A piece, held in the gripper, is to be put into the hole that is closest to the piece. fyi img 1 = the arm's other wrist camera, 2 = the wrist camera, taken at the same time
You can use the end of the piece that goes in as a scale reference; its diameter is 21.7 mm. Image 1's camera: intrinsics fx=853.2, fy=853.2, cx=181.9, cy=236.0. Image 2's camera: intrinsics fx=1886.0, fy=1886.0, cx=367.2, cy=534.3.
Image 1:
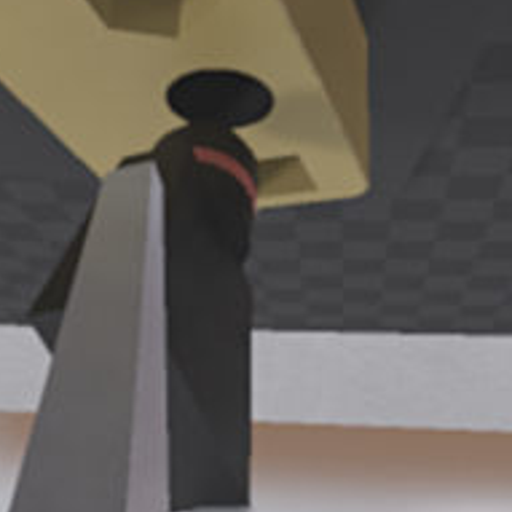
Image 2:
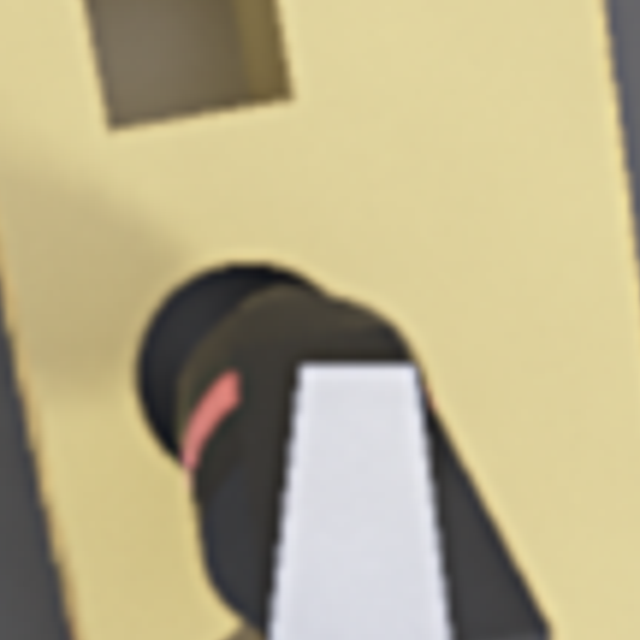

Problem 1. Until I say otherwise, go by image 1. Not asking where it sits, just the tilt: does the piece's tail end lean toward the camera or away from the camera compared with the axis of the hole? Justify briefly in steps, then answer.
If it were straight, the piece would be seen about 60° from end-on
It's seen about 34° from end-on
Its tail end leans 60 - 34 = 26° toward the camera, so its tip points away from the camera
=> Toward
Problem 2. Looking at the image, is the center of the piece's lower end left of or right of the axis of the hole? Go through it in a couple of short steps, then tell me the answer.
Tip at (208, 147), hole at (219, 100)
Gap along the axis ≈ 8.8 mm
Pushed straight in, it lands at (211, 110)
Its miss has a component of 7.1 px left
Scale that way ≈ 4.99 px/mm
Offset = 7.1 / 4.99 = 1.4 mm
=> Left
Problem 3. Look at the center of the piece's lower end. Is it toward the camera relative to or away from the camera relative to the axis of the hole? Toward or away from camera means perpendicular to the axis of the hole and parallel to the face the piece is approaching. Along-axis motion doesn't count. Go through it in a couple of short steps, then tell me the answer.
Tip at (208, 147), hole at (219, 100)
Gap along the axis ≈ 8.8 mm
Pushed straight in, it lands at (211, 110)
Its miss has a component of 10.0 px away from the camera
Scale that way ≈ 2.76 px/mm
Offset = 10.0 / 2.76 = 3.6 mm
=> Away
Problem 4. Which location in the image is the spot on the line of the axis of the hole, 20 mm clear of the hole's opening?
(213, 189)
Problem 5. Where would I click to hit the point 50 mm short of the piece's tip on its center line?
(168, 327)
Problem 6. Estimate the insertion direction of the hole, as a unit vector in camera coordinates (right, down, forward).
[0.08, -0.91, 0.41]
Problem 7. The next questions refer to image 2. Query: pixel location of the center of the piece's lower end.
(289, 350)
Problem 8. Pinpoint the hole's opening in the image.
(249, 376)
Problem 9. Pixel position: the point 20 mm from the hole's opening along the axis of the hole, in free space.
(285, 401)
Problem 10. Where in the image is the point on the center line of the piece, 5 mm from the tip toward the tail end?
(296, 380)
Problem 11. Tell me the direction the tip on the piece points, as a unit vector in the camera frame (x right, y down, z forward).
[-0.17, -0.60, 0.78]
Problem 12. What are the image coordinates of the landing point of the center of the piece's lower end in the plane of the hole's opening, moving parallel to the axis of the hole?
(272, 342)
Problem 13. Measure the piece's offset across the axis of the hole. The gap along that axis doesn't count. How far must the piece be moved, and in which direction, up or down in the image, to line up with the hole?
3.2 mm down
